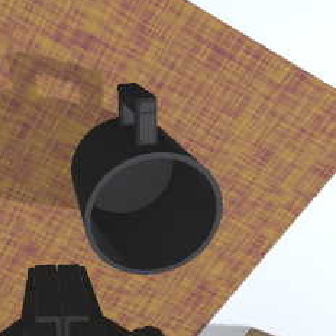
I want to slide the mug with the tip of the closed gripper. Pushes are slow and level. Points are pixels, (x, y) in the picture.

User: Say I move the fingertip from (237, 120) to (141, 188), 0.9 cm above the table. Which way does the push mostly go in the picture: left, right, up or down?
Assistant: left

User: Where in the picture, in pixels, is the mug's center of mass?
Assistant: (133, 178)

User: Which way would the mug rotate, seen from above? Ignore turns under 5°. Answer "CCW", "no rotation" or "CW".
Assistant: CW
